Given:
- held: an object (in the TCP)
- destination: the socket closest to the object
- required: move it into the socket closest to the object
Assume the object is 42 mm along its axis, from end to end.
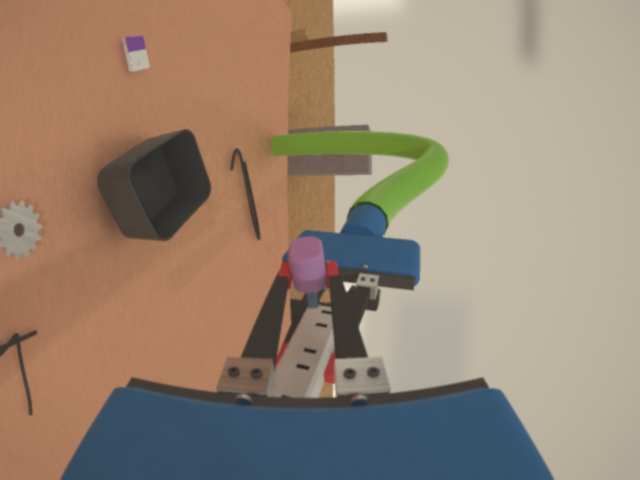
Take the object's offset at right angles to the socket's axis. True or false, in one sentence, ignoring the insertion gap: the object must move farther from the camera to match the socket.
False, it must not move farther from the camera.
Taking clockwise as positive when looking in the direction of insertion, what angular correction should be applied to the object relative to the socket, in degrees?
23°
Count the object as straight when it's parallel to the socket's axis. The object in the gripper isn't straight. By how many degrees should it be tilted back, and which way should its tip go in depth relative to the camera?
2°, tip away from the camera
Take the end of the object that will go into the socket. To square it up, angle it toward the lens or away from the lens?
Away from the lens
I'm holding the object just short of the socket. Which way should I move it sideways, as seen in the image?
Right.
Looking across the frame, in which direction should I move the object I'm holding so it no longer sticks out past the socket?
To the right.
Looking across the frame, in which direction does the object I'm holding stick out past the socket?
To the left.
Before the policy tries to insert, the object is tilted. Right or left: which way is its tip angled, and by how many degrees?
Right, 2 degrees
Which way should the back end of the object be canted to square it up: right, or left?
It should be canted right.
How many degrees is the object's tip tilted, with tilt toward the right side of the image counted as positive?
2°
